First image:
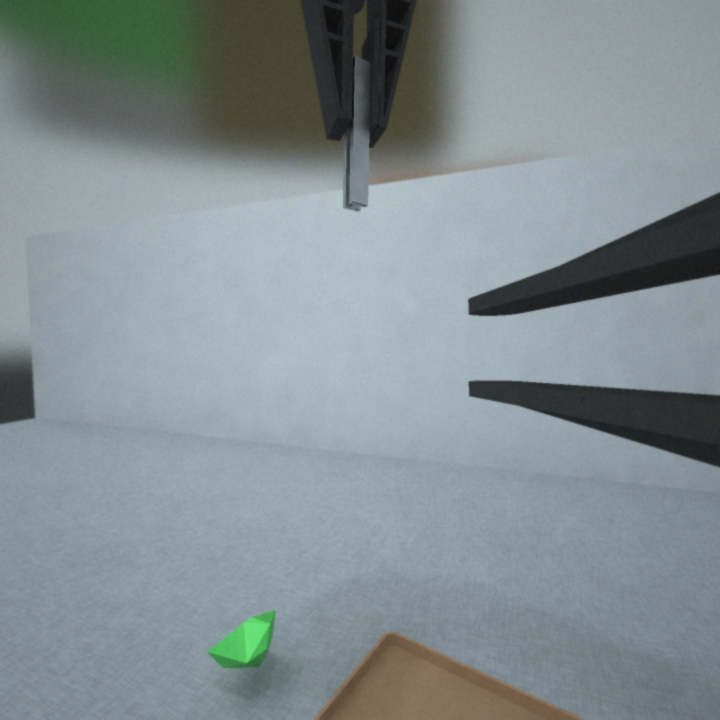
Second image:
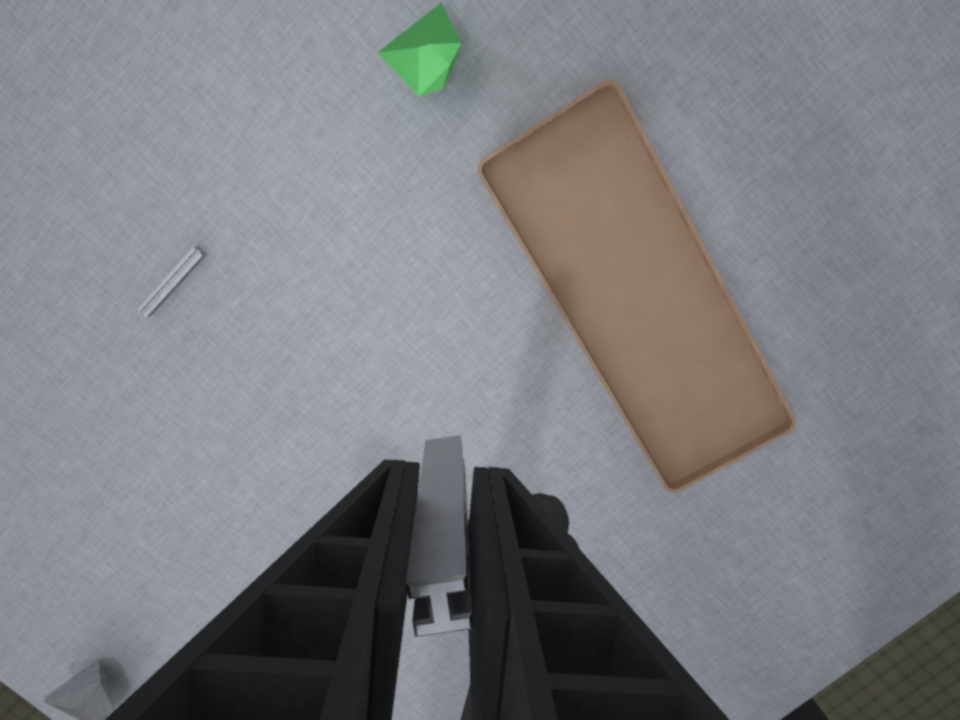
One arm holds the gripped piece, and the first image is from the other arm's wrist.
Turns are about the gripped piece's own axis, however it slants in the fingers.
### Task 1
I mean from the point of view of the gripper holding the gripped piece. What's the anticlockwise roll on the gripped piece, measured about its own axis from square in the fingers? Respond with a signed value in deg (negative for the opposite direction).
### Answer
+13
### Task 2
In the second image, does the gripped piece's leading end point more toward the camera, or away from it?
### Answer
away
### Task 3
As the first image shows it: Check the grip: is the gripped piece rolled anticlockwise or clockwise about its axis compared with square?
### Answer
clockwise
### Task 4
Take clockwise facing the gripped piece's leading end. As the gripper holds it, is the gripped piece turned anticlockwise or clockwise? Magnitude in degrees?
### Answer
clockwise, 13 degrees
